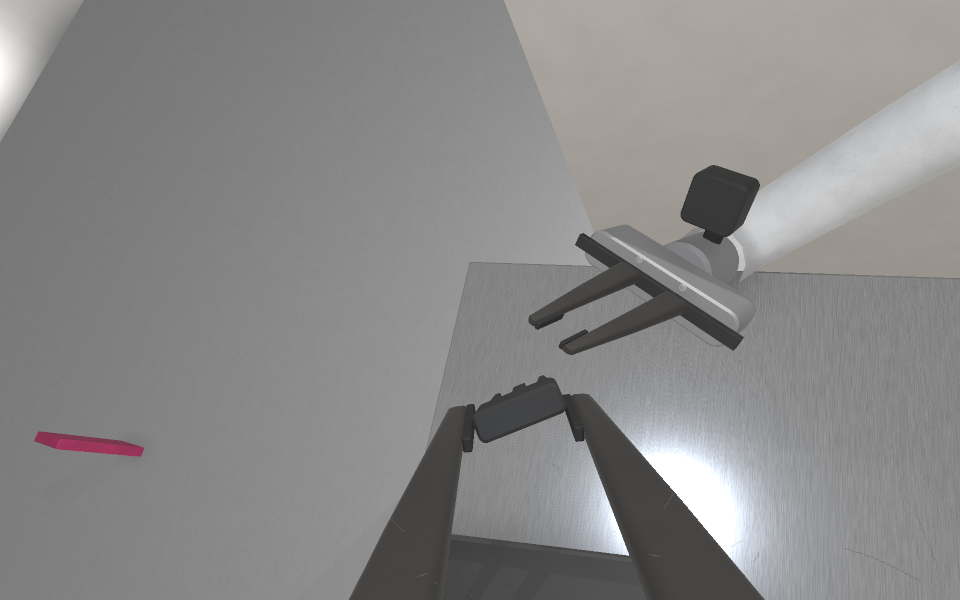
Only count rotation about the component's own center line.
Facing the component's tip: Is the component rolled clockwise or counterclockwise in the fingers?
Clockwise
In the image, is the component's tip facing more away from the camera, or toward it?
Away
